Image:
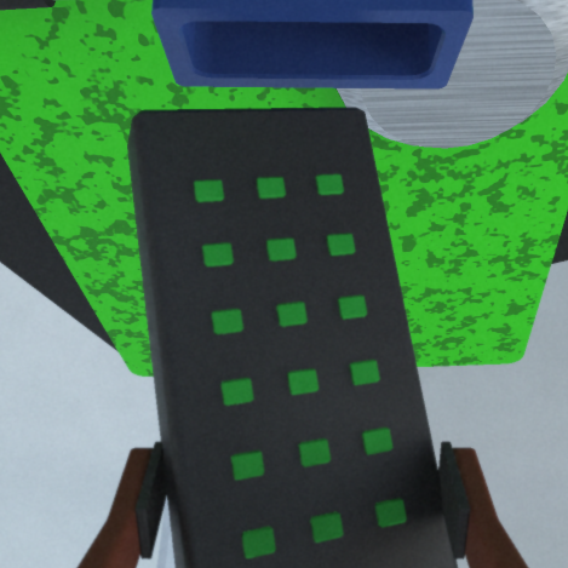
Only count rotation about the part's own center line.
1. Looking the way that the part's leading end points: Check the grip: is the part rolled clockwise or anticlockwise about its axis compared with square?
clockwise
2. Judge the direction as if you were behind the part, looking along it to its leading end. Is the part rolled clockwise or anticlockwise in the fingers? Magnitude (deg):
clockwise, 18°
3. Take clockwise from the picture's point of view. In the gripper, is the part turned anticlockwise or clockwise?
clockwise
